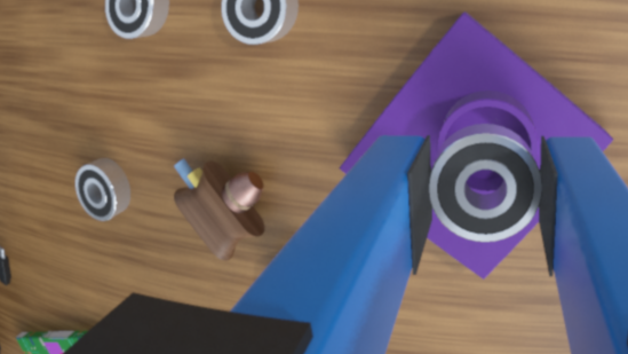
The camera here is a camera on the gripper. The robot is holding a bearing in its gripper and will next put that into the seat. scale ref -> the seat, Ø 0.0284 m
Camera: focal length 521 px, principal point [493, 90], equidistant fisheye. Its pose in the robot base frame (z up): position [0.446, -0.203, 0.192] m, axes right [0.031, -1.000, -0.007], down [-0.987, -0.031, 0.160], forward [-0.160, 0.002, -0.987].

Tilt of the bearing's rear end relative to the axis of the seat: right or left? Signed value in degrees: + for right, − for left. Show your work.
Leading end at [484, 175]
10 mm back along its center line: [485, 186]
If it were straight, that would be at [483, 187]
The difference has a component of 1.7 px right
At about 4.04 px/mm, that's 1.7 / 4.04 = 0.4 mm
Its rear end leans asin(0.4 / 10) = 2° that way, so its leading end points left
Answer: 2

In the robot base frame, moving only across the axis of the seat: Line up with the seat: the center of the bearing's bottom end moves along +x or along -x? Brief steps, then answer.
Move right ≈ 0.4 mm, along [-0.04, -1.00, 0.00]
Move farther from the camera ≈ 1.4 mm, along [-1.00, 0.04, 0.00]
x: 0.4 × -0.04 + 1.4 × -1.0 = -1.4 mm
Answer: -x

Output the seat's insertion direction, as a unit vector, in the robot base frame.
[0.00, 0.00, -1.00]

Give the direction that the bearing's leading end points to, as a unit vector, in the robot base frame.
[-0.03, 0.04, -1.00]

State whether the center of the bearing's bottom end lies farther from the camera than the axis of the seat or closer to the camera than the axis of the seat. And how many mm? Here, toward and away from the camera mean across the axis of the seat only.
Closer, 1.4 mm

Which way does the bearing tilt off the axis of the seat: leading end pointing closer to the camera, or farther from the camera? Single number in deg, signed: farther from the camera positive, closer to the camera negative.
2

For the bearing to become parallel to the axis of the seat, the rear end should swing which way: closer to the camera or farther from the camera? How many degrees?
Farther, 2°

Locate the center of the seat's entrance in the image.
[487, 149]

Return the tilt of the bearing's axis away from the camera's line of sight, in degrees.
17°

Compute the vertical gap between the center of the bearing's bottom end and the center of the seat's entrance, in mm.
30.0 mm

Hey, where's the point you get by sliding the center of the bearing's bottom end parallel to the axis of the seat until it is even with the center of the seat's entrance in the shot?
[486, 145]
